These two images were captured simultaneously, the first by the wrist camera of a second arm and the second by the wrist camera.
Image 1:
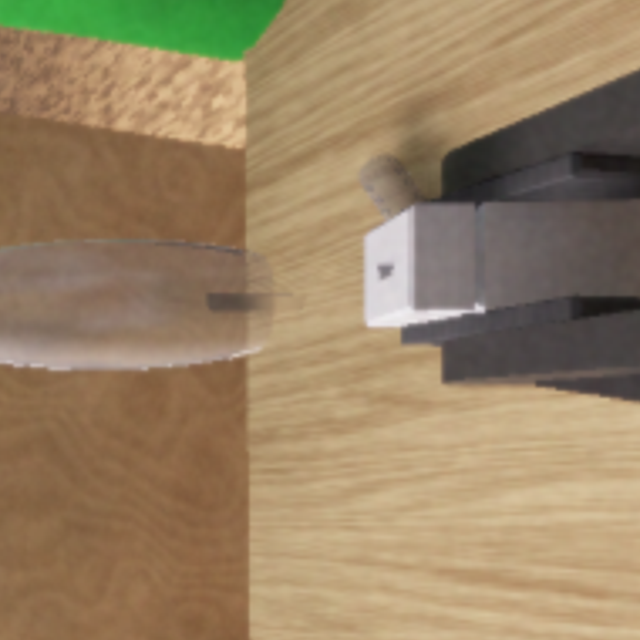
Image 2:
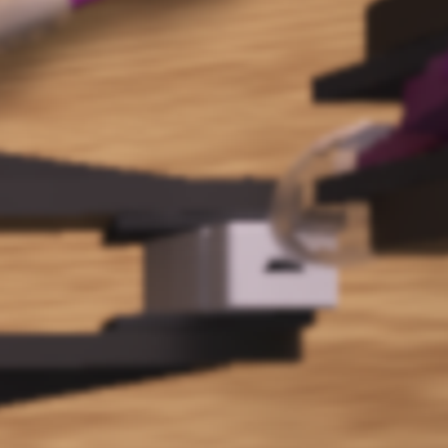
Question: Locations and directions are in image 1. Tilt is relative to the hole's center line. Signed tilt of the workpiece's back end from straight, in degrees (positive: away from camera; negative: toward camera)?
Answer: -17°

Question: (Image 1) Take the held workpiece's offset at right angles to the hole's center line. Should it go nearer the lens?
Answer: No

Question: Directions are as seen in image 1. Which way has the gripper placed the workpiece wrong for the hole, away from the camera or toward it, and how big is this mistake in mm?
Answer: Toward the camera, 3 mm.

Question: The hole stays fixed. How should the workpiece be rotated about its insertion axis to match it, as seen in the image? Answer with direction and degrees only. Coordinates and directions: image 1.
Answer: counterclockwise 10 degrees

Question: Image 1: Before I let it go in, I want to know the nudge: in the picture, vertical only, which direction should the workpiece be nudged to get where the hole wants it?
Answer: Up

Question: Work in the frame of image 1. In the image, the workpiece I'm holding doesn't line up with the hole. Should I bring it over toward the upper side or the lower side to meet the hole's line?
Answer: upper

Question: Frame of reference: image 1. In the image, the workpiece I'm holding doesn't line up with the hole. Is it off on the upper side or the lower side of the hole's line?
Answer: lower
